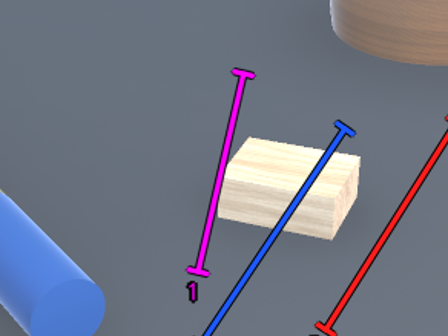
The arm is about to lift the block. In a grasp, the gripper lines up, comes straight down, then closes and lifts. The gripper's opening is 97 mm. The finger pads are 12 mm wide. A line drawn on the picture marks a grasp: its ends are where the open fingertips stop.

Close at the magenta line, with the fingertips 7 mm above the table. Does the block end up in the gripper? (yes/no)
no
